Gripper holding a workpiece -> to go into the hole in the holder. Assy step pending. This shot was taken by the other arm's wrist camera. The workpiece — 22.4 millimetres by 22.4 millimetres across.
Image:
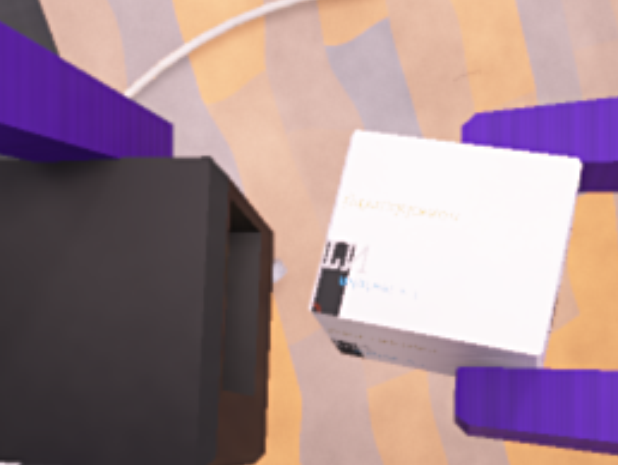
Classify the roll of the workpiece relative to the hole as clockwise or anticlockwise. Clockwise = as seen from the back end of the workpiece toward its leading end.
Clockwise

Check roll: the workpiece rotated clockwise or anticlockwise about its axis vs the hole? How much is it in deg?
Clockwise, 8 degrees

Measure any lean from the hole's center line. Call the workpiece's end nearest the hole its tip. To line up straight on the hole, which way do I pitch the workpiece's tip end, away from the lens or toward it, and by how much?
Toward the lens, 7°

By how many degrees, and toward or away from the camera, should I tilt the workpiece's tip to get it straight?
7 degrees, toward the camera.

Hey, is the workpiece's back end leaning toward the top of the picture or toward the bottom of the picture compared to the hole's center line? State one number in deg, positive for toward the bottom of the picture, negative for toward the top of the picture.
9

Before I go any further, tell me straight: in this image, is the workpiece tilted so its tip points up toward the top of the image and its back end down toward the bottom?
Yes

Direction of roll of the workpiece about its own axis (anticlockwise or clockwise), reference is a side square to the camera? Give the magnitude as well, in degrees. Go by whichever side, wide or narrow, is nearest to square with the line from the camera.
Clockwise, 16 degrees

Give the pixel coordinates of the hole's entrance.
(243, 304)

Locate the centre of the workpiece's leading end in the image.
(344, 248)

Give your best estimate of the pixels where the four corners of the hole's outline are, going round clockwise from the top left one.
(230, 197), (261, 232), (254, 396), (222, 390)

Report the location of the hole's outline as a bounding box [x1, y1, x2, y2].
[222, 197, 261, 396]

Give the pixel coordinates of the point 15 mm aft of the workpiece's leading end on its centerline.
(465, 269)

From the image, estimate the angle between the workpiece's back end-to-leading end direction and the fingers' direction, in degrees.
11 degrees

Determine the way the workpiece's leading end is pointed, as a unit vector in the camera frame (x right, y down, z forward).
[-0.92, -0.19, 0.35]

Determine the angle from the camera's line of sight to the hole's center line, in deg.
80 degrees

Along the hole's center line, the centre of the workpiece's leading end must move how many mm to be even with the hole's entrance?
13.0 mm

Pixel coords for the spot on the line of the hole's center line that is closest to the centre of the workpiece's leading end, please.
(344, 306)

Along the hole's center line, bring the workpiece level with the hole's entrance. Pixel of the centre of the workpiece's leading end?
(242, 247)
